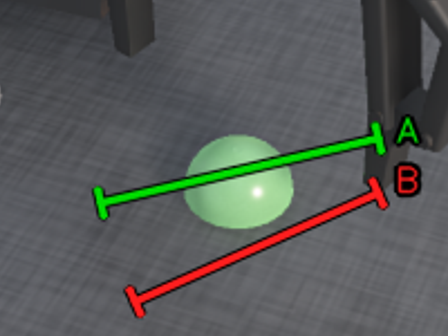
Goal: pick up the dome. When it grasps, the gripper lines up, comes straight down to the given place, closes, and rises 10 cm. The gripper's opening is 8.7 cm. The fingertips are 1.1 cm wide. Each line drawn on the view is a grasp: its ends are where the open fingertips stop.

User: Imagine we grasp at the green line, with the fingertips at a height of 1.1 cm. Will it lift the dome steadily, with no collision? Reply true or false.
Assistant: false
